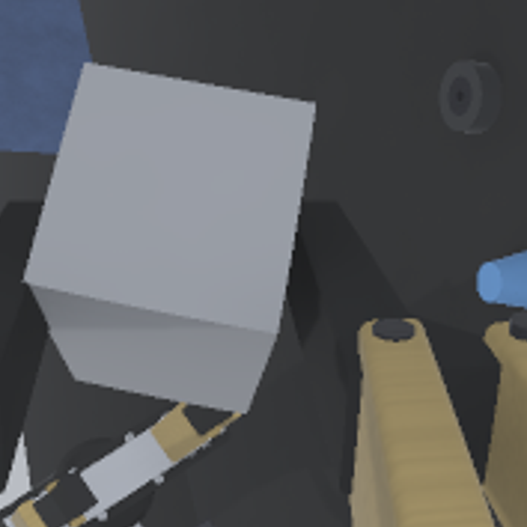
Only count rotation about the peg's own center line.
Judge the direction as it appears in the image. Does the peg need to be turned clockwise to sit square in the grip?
No
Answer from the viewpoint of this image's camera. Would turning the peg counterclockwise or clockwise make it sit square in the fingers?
Counterclockwise
